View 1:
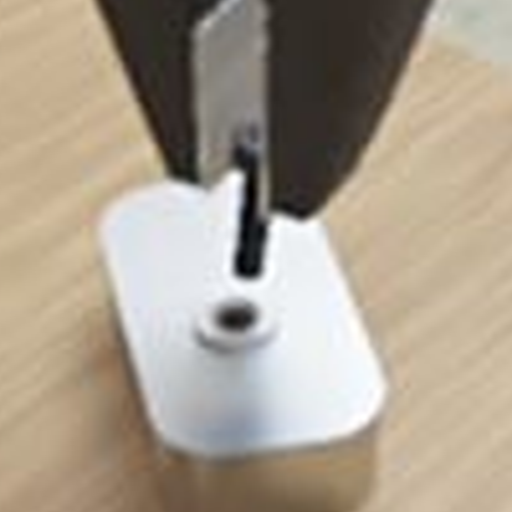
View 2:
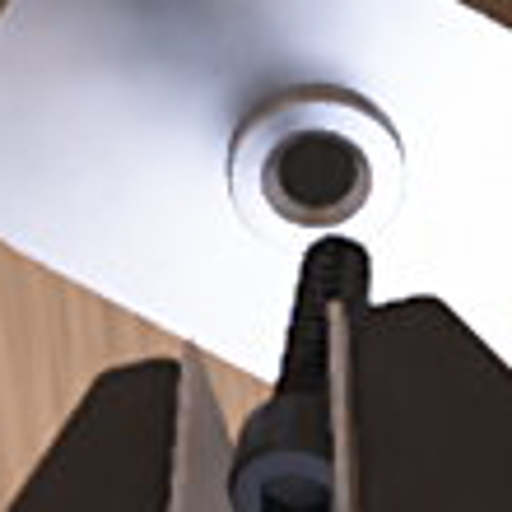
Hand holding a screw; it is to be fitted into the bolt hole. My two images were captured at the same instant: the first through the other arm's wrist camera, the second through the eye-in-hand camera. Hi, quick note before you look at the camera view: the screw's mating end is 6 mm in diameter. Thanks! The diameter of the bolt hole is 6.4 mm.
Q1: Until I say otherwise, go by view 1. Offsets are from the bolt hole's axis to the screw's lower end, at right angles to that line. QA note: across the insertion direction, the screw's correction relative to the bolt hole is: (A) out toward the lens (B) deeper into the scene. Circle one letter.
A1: A
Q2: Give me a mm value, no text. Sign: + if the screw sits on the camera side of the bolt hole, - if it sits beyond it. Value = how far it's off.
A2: -4.0
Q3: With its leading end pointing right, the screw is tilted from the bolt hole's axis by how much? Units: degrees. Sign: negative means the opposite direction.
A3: -6
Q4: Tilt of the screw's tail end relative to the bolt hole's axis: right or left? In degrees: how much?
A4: Right, 6°
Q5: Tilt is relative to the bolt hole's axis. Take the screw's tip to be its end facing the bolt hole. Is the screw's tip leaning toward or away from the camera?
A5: It's leaning away from the camera.
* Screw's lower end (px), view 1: [247, 272]
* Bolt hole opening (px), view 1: [235, 313]
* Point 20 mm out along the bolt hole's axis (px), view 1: [231, 218]
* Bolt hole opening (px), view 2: [317, 180]
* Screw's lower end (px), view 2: [338, 263]
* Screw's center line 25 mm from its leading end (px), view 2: [302, 464]
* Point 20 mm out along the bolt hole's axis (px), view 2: [321, 313]
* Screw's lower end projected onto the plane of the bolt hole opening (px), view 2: [336, 229]
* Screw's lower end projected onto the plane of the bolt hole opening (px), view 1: [248, 296]
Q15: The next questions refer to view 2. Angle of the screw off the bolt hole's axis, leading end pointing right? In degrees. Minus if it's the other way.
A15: +7
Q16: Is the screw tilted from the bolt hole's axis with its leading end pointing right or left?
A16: Right
